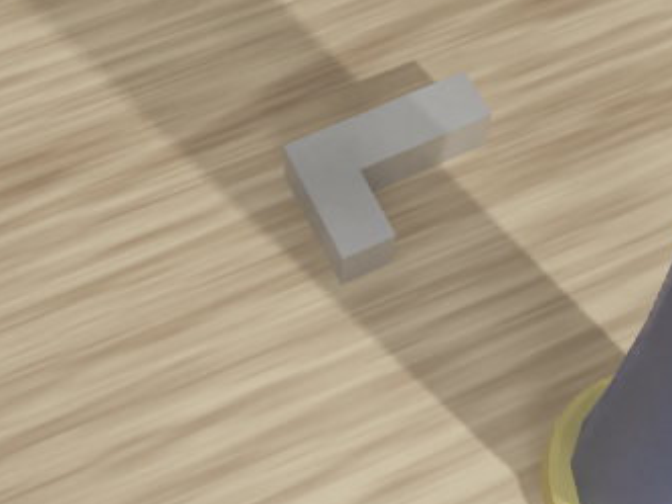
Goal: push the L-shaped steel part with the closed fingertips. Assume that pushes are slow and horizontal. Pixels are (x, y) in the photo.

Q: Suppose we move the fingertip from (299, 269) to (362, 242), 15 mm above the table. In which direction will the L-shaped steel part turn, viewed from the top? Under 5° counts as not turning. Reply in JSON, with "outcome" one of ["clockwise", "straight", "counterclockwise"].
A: {"outcome": "counterclockwise"}

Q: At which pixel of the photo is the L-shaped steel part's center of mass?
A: (376, 167)
